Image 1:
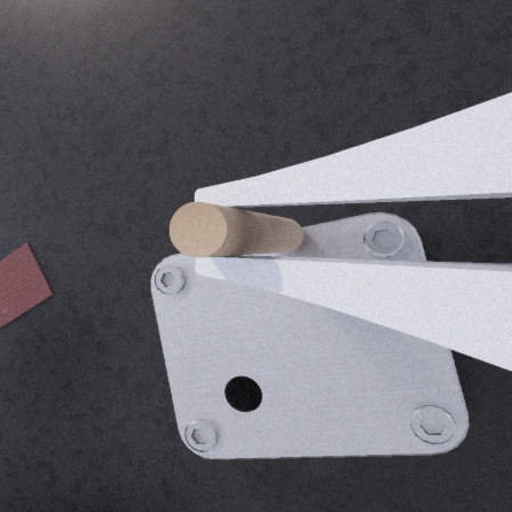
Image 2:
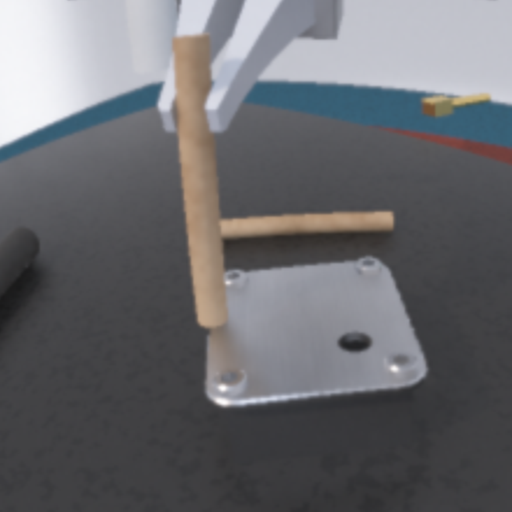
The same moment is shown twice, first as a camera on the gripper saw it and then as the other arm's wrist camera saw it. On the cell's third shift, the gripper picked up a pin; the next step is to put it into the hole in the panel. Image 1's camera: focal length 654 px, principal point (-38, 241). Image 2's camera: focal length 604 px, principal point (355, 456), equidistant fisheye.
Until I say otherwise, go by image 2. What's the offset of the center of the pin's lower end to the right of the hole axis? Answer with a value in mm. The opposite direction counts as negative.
-31

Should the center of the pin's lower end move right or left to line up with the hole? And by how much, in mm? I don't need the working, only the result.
31 mm right

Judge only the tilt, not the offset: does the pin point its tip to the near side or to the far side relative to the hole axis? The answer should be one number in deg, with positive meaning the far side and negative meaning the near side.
-1

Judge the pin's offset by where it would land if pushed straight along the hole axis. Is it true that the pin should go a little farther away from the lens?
No

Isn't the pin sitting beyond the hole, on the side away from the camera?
Yes
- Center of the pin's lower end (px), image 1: (284, 235)
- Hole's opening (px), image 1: (243, 394)
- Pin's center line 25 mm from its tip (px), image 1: (259, 233)
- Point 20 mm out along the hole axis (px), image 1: (215, 408)
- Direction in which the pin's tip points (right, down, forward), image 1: [0.57, 0.00, 0.82]
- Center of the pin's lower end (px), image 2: (213, 319)
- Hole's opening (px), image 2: (355, 342)
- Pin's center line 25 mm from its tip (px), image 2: (203, 219)
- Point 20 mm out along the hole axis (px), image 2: (353, 258)
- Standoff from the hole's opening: 0 mm
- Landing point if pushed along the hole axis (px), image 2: (213, 320)
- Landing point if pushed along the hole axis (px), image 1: (284, 235)

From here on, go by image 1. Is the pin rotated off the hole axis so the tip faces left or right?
Left
